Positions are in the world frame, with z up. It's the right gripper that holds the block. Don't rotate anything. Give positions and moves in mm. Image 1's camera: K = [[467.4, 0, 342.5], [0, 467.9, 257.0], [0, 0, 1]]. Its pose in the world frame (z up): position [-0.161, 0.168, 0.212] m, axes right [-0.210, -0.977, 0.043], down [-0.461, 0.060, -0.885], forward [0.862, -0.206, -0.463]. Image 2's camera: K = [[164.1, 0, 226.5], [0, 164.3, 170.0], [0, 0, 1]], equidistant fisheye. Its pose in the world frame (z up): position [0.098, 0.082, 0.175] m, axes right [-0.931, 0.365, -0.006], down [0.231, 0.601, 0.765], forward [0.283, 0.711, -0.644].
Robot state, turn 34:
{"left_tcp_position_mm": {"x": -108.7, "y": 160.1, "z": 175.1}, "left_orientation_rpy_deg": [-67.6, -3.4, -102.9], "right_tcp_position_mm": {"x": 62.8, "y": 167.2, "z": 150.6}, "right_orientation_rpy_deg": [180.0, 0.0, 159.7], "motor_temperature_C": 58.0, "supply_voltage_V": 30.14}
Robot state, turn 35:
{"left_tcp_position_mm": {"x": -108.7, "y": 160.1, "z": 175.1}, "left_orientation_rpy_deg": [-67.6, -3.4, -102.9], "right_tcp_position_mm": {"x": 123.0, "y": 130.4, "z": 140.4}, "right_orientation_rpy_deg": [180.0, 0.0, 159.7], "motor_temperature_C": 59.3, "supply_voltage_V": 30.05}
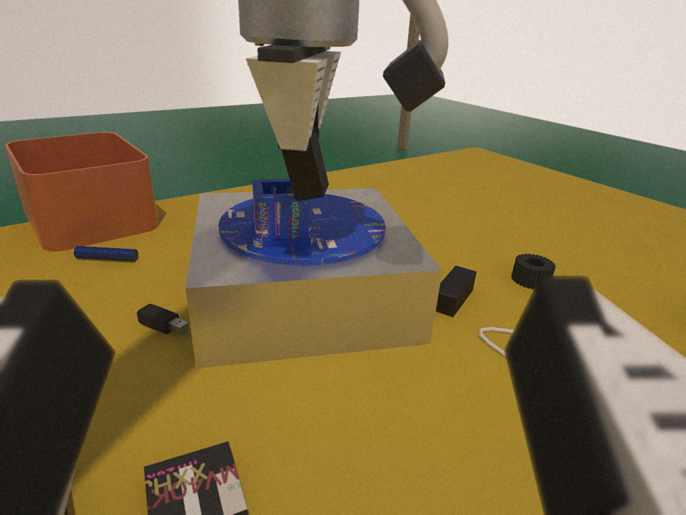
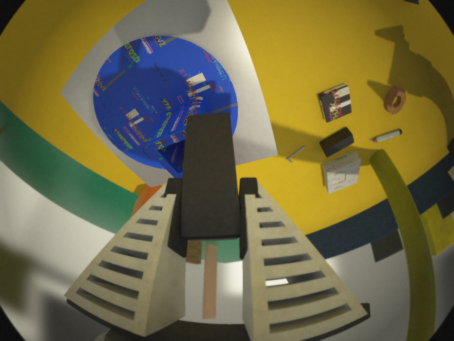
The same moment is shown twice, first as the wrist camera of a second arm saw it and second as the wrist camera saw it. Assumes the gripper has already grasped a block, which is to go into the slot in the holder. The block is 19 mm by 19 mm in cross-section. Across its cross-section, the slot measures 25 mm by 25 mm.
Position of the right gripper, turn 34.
{"x": 62.8, "y": 167.2, "z": 150.6}
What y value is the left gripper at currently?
160.1 mm
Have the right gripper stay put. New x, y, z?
{"x": 123.0, "y": 130.4, "z": 140.4}
